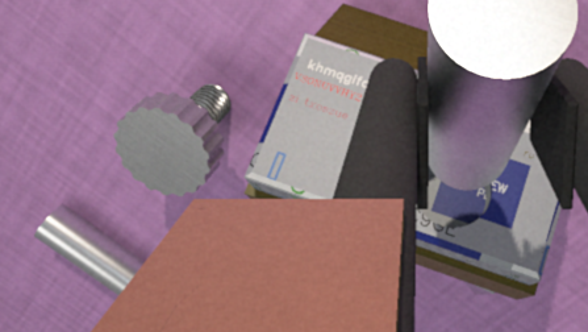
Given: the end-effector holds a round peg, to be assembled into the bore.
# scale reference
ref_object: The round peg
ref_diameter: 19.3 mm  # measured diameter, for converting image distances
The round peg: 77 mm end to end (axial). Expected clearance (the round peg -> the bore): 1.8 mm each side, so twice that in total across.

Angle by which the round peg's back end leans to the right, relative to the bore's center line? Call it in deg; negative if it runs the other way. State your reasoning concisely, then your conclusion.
Tip at (467, 148)
50 mm back along its center line: (485, 77)
If it were straight, that would be at (496, 77)
The difference has a component of 10.8 px to the left
At about 6.05 px/mm, that's 10.8 / 6.05 = 1.8 mm
Its back end leans asin(1.8 / 50) = 2° that way, so its tip points to the right
=> -2
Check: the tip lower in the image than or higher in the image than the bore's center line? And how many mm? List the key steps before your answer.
Tip at (467, 148), bore at (452, 187)
Gap along the axis ≈ 43.2 mm
Pushed straight in, it lands at (452, 184)
Its miss has a component of 3.1 px toward the top of the picture
Scale that way ≈ 3.46 px/mm
Offset = 3.1 / 3.46 = 0.9 mm
=> Higher, 0.9 mm
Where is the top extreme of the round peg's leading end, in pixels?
(466, 108)
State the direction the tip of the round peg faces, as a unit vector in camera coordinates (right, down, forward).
[0.00, 0.29, 0.96]
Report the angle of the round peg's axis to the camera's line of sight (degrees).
14 degrees
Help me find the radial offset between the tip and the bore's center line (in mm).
0.9 mm
